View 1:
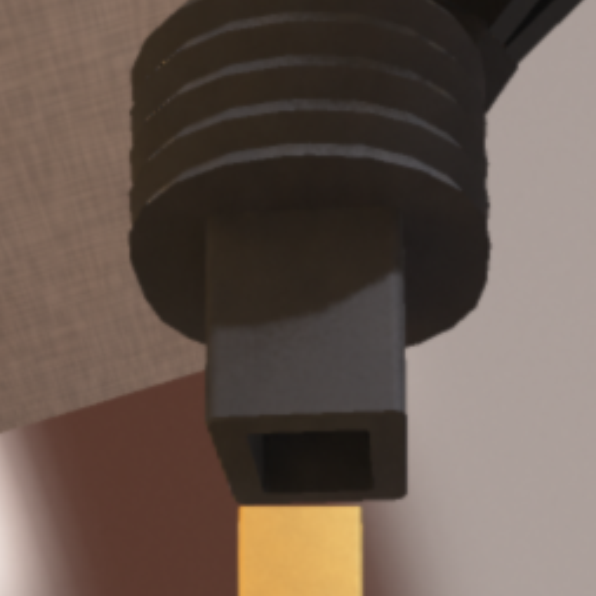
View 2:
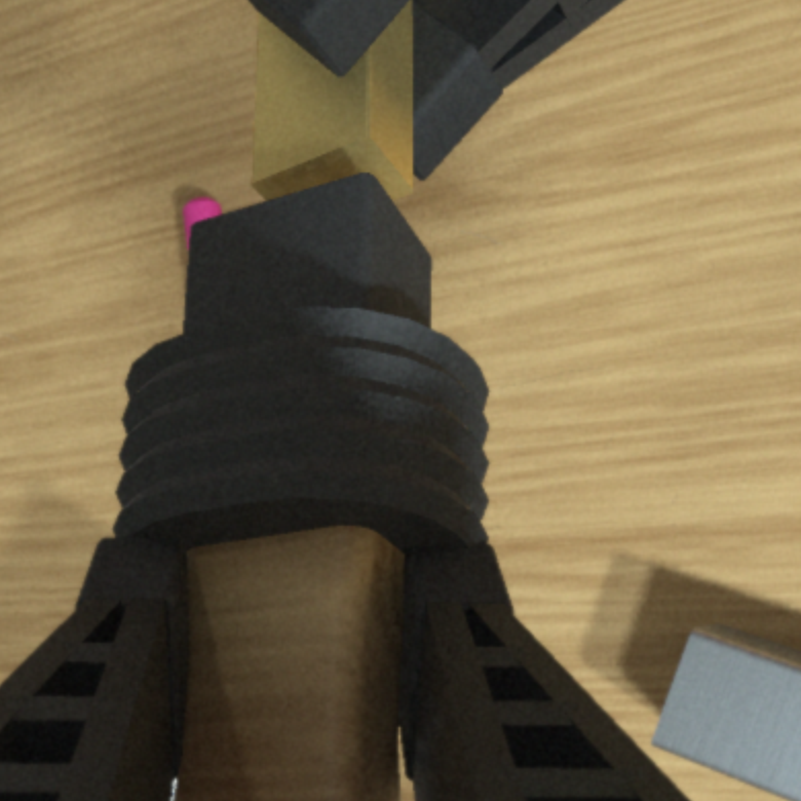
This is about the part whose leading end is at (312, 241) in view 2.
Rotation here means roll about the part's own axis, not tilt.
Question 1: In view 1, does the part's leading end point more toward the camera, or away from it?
toward
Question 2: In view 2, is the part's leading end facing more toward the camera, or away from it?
away
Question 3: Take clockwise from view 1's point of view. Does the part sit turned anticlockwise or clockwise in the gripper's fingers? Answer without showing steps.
clockwise
